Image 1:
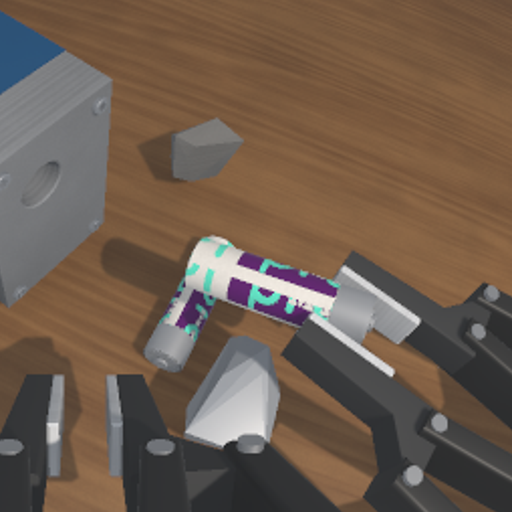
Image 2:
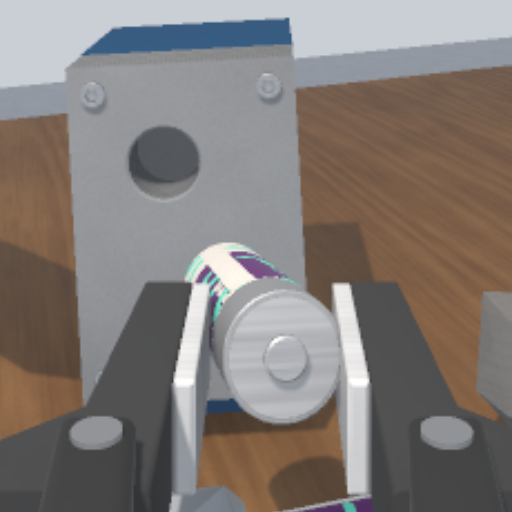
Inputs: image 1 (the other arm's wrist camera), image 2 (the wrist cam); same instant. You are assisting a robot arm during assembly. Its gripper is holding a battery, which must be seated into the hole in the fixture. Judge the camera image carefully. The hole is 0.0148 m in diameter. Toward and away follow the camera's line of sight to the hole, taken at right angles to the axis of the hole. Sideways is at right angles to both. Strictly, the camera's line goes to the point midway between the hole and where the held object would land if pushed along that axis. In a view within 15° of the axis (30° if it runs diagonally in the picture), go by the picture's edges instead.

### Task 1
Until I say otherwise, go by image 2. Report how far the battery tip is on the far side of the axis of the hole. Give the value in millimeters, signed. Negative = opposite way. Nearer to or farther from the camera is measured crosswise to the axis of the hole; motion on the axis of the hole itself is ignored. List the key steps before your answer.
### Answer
Image 2: leading end at (226, 288), hole at (163, 164)
Image 1: leading end at (195, 262), hole at (42, 185)
Let g be the gap along the axis, d the offset away from image 2's camera, and s the offset to the right in image 2
s ≈ 16.6 mm
In image 2 it looks 14.3 mm out along the axis: 0.28 g + 0.95 d - 0.13 s = 14.3
In image 1 it looks 45.8 mm out along the axis: 0.89 g + 0.33 d + 0.32 s = 45.8
Solving: g = 43.9 mm, d = 4.4 mm
So: 4.4

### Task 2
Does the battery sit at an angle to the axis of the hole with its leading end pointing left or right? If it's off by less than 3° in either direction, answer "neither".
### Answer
left

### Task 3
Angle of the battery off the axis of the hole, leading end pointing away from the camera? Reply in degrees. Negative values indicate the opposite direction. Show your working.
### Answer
Leading end at (226, 288)
50 mm back along its center line: (284, 356)
If it were straight, that would be at (206, 464)
The difference has a component of 114.2 px closer to the camera
At about 8.84 px/mm, that's 114.2 / 8.84 = 12.9 mm
Its rear end leans asin(12.9 / 50) = 15° that way, so its leading end points farther from the camera
So: 15
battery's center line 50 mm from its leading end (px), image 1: (368, 322)
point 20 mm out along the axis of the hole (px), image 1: (96, 226)
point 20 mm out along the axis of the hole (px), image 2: (152, 192)
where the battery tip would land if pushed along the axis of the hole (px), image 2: (236, 204)
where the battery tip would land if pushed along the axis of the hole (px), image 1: (78, 175)

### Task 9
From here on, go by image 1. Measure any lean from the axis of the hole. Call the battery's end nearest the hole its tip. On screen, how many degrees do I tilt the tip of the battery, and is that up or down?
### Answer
15°, up

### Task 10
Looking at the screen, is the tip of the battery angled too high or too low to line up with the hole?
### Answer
Too low
